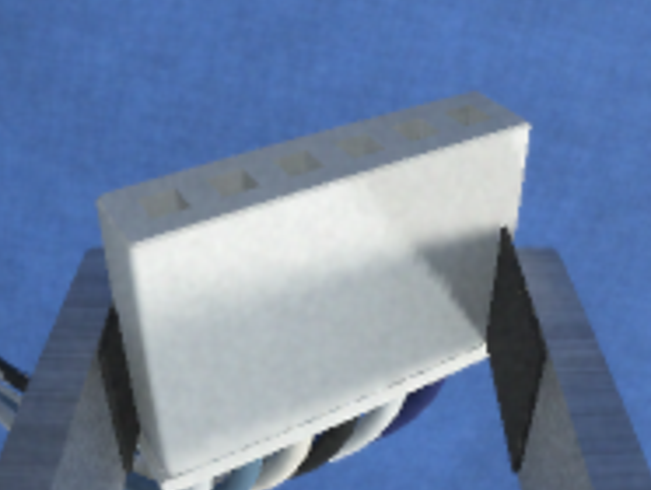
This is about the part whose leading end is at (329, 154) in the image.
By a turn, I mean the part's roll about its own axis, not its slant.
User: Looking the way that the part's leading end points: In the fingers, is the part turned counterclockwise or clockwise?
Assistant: clockwise
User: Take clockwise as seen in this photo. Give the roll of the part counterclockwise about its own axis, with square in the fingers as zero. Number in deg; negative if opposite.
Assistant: 31
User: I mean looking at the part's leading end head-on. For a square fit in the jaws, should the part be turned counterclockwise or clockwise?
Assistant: clockwise
